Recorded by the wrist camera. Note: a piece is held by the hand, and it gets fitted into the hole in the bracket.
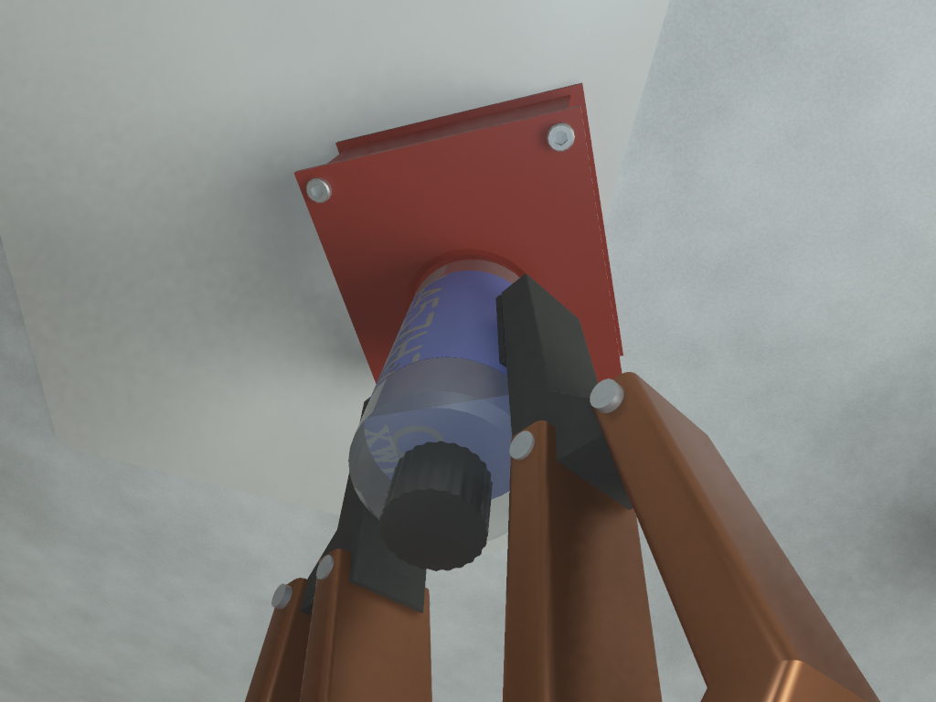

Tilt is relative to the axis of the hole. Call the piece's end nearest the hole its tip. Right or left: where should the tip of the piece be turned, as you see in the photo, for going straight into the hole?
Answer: right
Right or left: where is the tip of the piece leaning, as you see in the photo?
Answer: left
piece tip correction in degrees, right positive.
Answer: 3
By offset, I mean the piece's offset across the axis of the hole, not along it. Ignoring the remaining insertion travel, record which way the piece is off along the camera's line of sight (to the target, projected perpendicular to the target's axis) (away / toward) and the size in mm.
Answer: Toward, 3.3 mm
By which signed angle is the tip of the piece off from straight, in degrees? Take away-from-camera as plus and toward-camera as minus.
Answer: +5°
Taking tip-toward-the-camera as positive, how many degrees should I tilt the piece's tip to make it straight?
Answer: 5 degrees
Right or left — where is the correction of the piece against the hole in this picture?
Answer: Left
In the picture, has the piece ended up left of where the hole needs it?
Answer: No
